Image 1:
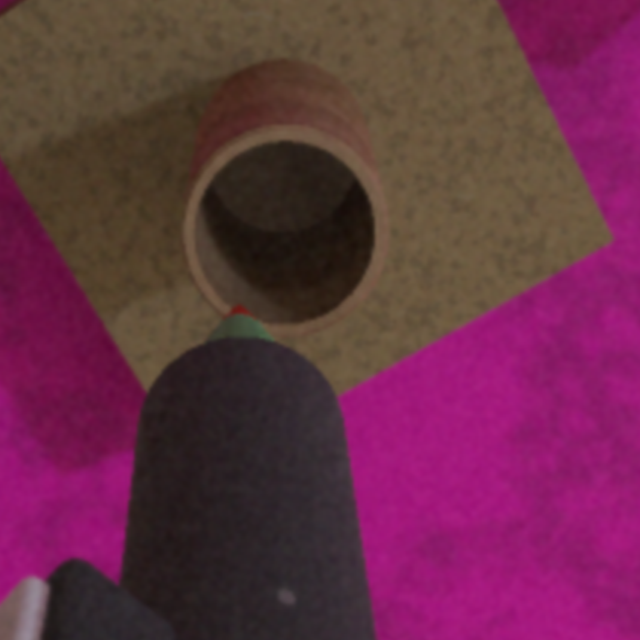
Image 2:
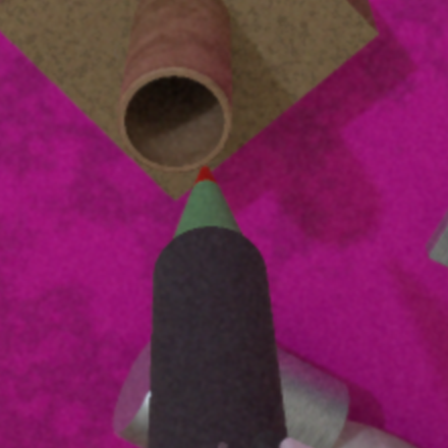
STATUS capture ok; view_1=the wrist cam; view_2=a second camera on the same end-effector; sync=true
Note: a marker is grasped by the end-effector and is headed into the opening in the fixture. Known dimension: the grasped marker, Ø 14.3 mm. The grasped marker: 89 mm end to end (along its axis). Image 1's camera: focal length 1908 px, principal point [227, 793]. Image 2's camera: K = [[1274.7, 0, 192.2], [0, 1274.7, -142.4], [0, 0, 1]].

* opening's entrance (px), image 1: [284, 234]
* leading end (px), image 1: [238, 314]
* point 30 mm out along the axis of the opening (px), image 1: [286, 330]
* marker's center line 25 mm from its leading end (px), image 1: [240, 421]
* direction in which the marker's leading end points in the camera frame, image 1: [0.00, -0.52, 0.86]
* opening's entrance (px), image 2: [174, 121]
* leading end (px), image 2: [205, 170]
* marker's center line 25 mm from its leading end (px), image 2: [209, 263]
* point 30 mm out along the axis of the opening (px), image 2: [166, 227]
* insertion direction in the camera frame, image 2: [0.02, -0.26, 0.96]
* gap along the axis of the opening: 10 mm
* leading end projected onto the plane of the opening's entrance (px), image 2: [206, 138]
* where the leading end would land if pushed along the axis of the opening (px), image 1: [240, 283]
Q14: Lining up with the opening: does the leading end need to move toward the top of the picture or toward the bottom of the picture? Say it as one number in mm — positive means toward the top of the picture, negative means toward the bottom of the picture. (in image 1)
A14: 4
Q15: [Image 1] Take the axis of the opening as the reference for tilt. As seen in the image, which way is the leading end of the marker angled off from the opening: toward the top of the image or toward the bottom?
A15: top
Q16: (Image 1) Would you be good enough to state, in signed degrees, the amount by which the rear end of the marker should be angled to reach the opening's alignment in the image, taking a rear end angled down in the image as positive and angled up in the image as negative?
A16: -2°
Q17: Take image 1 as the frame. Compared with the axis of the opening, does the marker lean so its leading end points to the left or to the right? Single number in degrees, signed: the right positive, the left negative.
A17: -1
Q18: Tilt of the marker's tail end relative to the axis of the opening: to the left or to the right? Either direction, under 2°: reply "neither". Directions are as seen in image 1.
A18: neither
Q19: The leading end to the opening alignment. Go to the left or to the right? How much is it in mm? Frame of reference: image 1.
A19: 4 mm right
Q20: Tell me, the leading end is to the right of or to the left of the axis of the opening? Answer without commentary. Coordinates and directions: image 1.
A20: left
